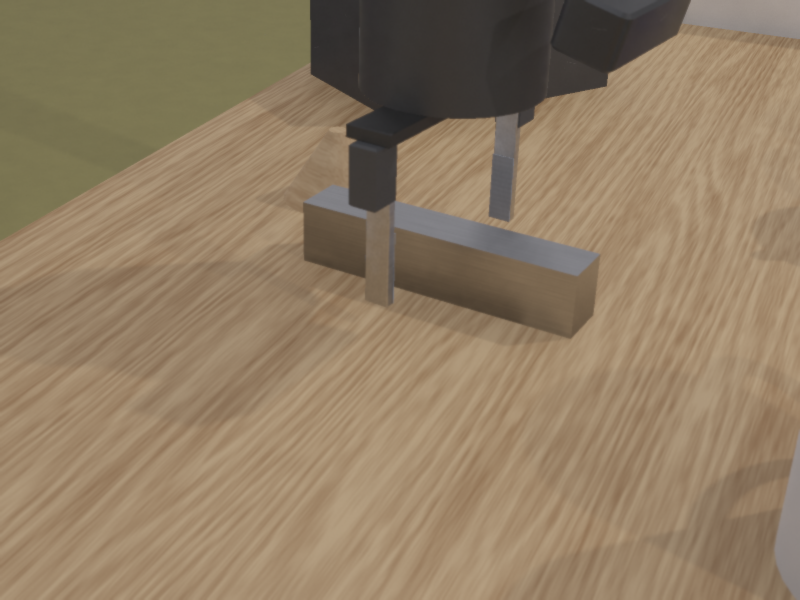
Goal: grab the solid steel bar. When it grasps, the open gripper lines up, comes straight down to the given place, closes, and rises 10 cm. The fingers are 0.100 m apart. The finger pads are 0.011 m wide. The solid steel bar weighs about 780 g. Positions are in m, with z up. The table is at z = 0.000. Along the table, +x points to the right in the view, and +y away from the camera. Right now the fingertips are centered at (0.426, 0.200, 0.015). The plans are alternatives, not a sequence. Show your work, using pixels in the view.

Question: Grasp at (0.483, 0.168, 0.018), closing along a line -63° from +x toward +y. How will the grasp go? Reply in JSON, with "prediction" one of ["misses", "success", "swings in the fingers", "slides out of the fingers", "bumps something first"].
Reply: Open fingertips: (518, 241) and (654, 341)
Their height above the table: 0.018 m
Way in: clear.
The fingers overlap it by 0.012 m from their tips.
They meet a corner or a slope.
That's too steep for friction to hold.
Answer: {"prediction": "slides out of the fingers"}

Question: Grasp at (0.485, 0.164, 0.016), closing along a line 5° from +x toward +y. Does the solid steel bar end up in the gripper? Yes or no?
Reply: Open fingertips: (469, 298) and (702, 294)
Their height above the table: 0.016 m
Way in: clear.
The fingers overlap it by 0.013 m from their tips.
They meet a corner or a slope.
That's too steep for friction to hold.
Answer: No

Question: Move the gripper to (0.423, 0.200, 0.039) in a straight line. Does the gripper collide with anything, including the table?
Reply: Path of the gripper's tip: (444, 256) to (438, 207)
Height above the table: 0.015 m to 0.039 m
Nothing is in the way.
Answer: No.

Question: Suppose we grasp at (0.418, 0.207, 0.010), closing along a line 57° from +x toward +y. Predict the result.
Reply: Open fingertips: (361, 303) and (480, 224)
Their height above the table: 0.010 m
Way in: clear.
The fingers overlap it by 0.020 m from their tips.
Width at the pads: 0.024 m
Once gripped, the pads press on it head-on.
Weight: about 780 g
Center of mass: (444, 257), 0.011 m horizontally from the middle of where it's gripped
The pads can hold that.
Answer: It's held firmly, and lifts cleanly.

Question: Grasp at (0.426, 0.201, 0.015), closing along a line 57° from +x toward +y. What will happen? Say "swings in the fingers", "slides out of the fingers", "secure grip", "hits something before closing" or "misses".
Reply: Open fingertips: (382, 298) and (498, 218)
Their height above the table: 0.015 m
Way in: clear.
The fingers overlap it by 0.014 m from their tips.
Width at the pads: 0.024 m
Once gripped, the pads press on it head-on.
Weight: about 780 g
Center of mass: (444, 257), 0.001 m horizontally from the middle of where it's gripped
The pads can hold that.
Answer: secure grip

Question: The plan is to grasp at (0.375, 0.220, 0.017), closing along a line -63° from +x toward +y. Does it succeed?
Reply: Open fingertips: (290, 192) and (379, 276)
Their height above the table: 0.017 m
Way in: clear.
The fingers overlap it by 0.013 m from their tips.
They meet a corner or a slope.
That's too steep for friction to hold.
Answer: No.
